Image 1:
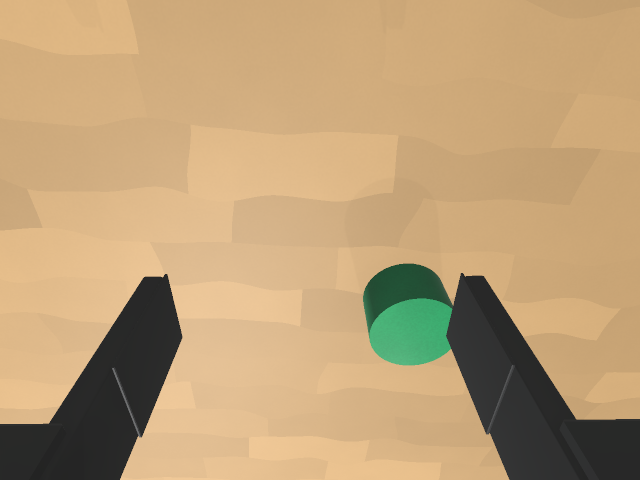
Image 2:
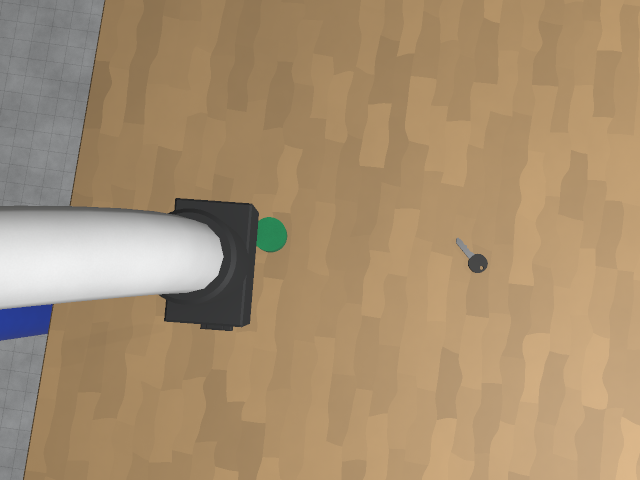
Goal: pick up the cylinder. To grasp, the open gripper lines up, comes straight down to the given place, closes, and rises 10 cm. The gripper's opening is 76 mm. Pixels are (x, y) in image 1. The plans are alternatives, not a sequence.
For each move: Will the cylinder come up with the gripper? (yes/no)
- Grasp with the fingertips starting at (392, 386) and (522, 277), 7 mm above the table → no
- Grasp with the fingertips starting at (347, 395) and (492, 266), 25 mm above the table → no
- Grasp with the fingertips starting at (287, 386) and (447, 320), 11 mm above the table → no
